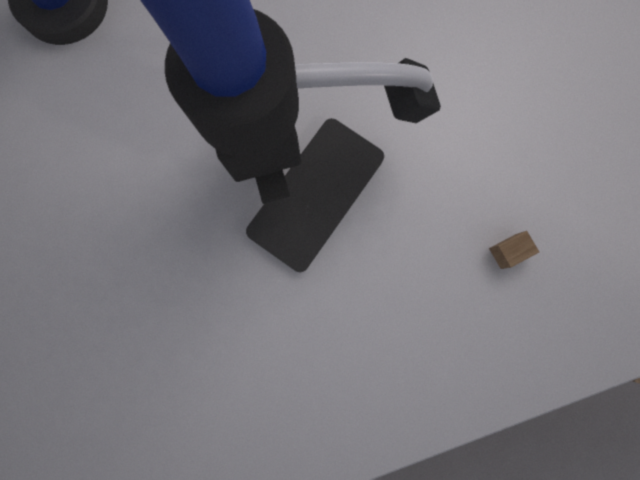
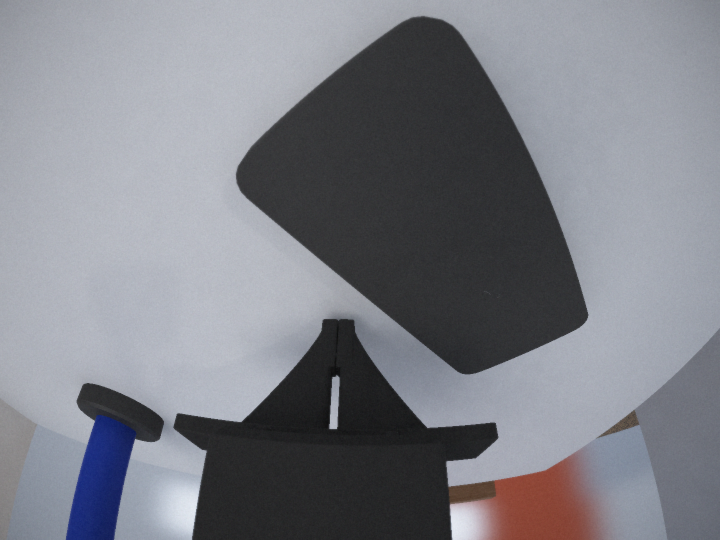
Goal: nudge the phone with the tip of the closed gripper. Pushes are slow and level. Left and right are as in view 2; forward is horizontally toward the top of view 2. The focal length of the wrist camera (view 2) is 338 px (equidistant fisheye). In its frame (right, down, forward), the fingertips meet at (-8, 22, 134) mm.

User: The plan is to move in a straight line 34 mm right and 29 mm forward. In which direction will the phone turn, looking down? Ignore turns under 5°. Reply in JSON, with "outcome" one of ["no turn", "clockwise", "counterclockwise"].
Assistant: {"outcome": "no turn"}
